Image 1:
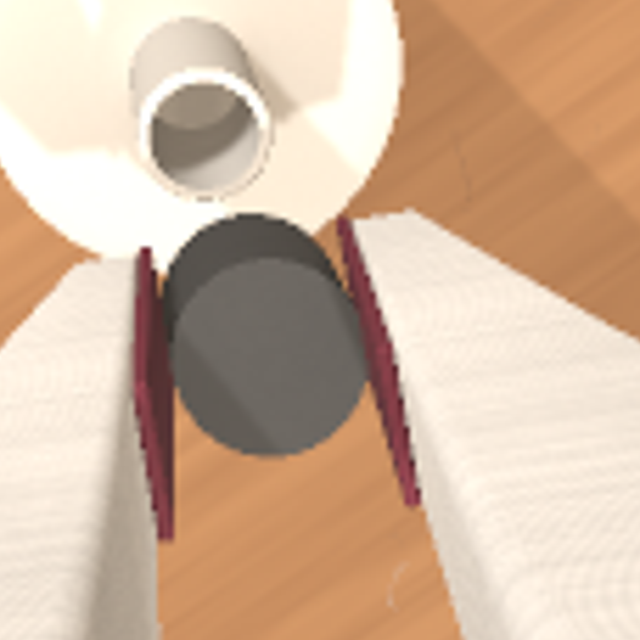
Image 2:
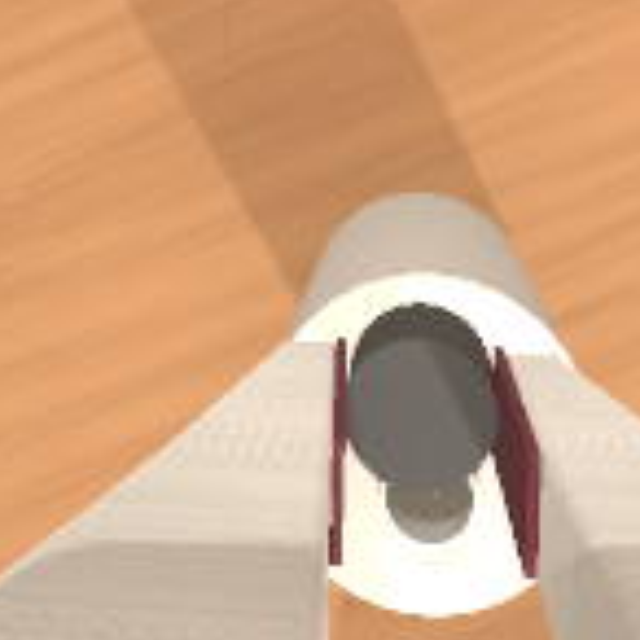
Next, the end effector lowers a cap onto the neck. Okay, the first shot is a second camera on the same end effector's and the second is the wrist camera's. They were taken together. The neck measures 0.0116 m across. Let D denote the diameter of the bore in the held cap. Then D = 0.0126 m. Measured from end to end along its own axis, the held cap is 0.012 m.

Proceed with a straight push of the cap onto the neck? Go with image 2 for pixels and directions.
Not yet. Swing the cap's rear end 5 degrees to the near side, pivoting on its leading end. Move the cap 14 mm to the far side. Then slide it straight on.
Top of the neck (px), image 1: [204, 136]
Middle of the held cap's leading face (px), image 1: [250, 302]
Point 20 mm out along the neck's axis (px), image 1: [226, 228]
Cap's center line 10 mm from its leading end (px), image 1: [265, 346]
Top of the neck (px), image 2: [429, 499]
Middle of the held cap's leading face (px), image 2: [421, 372]
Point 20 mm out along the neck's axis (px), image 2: [432, 574]
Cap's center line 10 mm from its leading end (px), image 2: [419, 406]
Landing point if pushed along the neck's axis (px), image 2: [421, 366]
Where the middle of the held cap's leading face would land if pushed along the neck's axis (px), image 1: [248, 290]
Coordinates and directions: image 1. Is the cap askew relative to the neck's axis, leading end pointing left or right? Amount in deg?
2 degrees left
